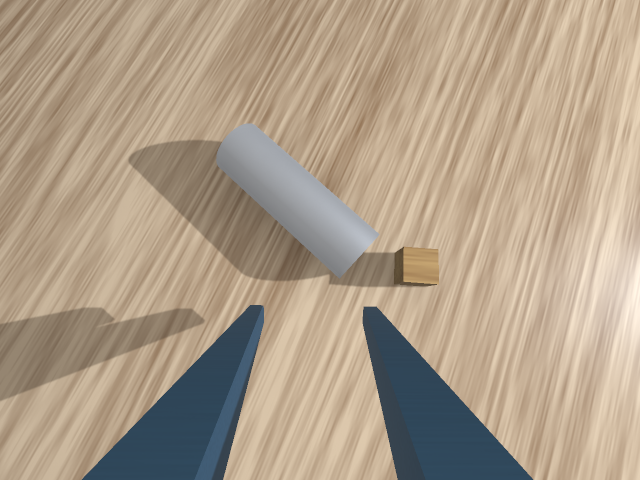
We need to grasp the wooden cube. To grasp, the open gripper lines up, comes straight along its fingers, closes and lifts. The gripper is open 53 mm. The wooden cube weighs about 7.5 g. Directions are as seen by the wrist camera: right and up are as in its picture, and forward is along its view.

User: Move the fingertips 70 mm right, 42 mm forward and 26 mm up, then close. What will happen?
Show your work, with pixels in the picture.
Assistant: Open fingertips: (379, 258) and (457, 260)
Their height above the table: 18 mm
Way in: clear.
The fingers overlap it by 9 mm from their tips.
Width at the pads: 23 mm
Once gripped, the pads press on it head-on.
Weight: about 7.5 g
Center of mass: (415, 267)
The pads can hold that.
Answer: It's held firmly, and lifts cleanly.

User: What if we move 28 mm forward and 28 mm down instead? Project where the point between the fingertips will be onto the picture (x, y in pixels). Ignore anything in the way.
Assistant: (314, 346)

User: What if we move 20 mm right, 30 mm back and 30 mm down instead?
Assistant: (358, 400)
